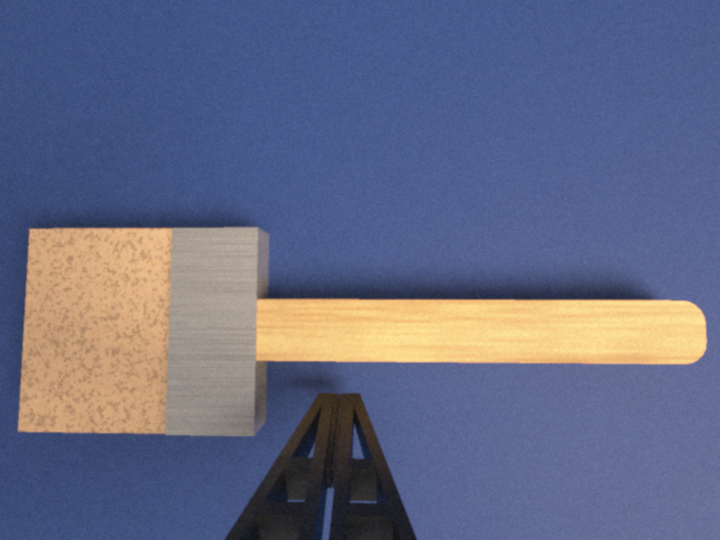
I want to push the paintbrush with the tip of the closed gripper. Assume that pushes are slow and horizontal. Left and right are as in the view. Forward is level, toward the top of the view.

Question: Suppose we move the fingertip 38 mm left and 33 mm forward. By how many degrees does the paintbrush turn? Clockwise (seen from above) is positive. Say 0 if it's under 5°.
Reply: 0

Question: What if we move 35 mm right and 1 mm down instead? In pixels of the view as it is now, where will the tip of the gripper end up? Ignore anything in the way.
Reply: [456, 401]
